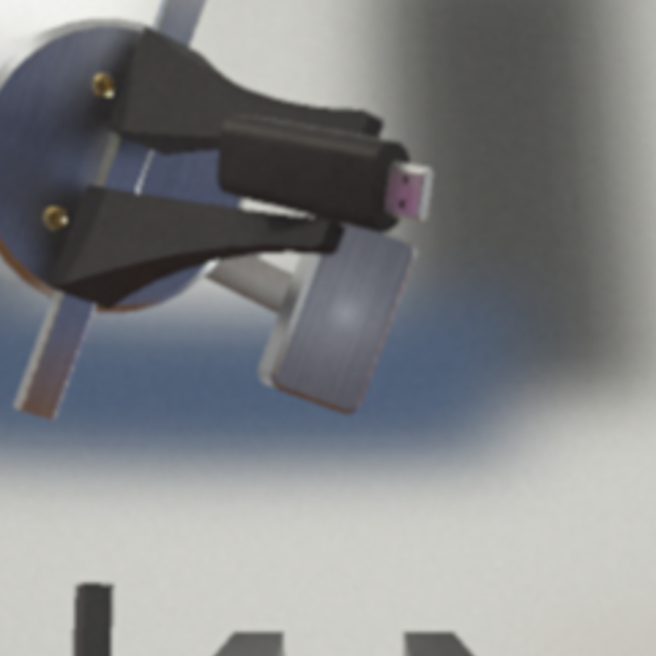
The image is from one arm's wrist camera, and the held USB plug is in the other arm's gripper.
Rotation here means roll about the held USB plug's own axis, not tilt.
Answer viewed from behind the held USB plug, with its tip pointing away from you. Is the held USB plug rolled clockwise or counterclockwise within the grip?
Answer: clockwise
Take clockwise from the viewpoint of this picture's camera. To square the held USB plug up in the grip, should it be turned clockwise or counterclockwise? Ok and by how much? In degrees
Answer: 20 degrees clockwise
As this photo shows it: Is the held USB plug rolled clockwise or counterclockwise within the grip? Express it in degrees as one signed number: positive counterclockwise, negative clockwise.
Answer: +20
